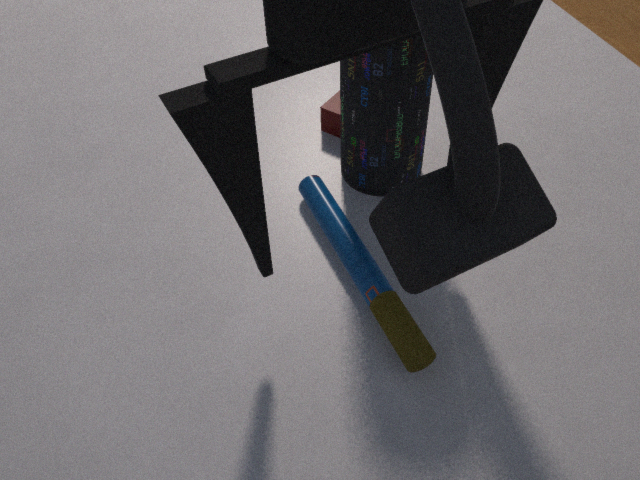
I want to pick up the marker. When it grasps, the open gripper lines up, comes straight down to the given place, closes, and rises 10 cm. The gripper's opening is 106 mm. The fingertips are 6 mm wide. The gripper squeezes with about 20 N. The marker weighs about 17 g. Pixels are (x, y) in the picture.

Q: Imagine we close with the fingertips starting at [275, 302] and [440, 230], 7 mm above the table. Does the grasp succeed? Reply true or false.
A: true
